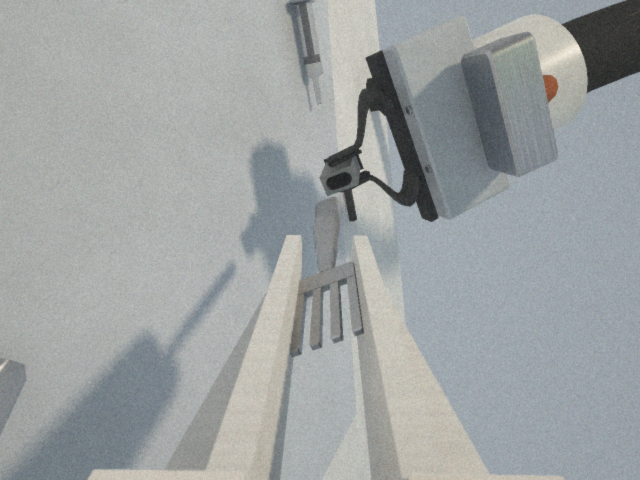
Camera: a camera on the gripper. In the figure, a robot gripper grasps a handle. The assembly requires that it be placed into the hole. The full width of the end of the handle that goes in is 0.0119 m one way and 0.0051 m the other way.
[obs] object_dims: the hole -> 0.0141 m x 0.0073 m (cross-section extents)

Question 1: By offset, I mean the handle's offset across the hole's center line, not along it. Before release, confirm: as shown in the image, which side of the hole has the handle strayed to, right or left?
Left

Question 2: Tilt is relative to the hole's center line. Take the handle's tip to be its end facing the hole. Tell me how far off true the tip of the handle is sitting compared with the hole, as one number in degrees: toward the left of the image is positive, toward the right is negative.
5°

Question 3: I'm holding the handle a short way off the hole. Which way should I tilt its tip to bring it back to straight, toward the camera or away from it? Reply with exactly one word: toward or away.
toward

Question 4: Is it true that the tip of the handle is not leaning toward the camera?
Yes

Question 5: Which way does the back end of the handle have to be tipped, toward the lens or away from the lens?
Away from the lens

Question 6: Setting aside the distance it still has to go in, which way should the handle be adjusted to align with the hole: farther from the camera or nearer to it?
Nearer

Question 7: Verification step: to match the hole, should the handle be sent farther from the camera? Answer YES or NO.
NO

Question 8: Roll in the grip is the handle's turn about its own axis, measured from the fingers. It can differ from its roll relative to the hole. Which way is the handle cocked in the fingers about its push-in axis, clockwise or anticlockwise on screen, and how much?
anticlockwise, 22°

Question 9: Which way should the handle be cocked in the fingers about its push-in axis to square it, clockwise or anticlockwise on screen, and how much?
clockwise, 22°
